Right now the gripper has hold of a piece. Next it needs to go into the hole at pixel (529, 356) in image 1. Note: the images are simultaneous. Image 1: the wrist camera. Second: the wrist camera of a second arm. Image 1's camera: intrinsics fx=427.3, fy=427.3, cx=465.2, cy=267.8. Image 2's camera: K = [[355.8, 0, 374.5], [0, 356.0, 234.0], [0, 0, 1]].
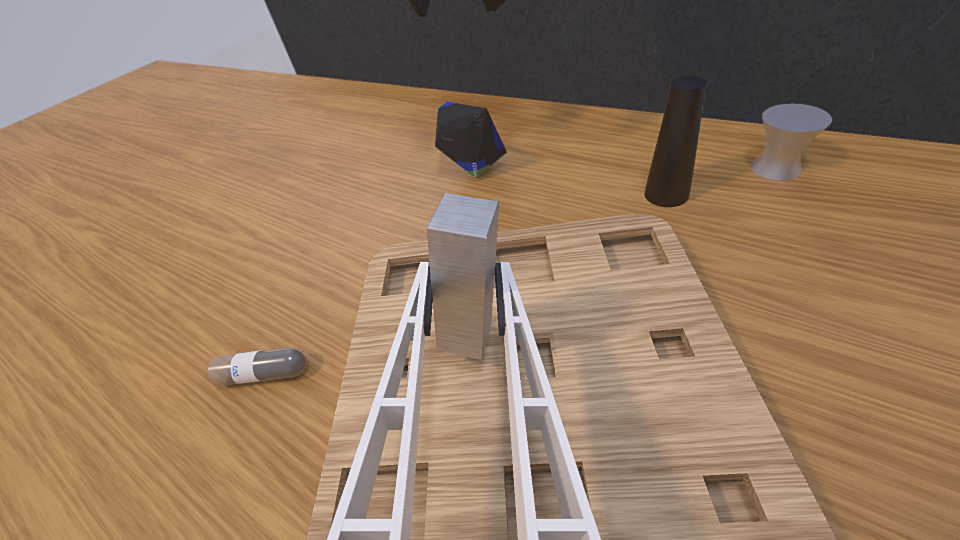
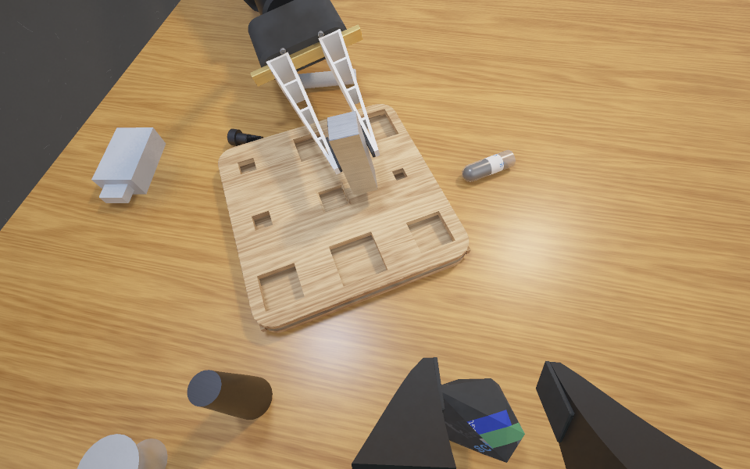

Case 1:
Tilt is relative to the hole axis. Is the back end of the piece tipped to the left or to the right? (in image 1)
right
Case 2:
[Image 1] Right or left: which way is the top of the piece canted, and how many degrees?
Right, 9 degrees
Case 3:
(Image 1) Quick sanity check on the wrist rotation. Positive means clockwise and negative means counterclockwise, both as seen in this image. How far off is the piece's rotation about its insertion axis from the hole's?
14°
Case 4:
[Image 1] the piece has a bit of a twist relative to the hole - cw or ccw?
cw
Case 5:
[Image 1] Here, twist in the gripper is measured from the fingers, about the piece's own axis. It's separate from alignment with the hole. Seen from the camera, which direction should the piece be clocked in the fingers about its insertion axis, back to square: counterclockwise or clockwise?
counterclockwise
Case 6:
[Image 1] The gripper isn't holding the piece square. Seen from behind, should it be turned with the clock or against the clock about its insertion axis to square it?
It should be turned against the clock.
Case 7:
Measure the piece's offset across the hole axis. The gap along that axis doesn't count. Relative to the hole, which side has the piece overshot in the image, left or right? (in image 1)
Left
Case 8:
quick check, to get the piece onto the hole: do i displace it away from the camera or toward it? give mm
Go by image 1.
toward the camera, 7.9 mm
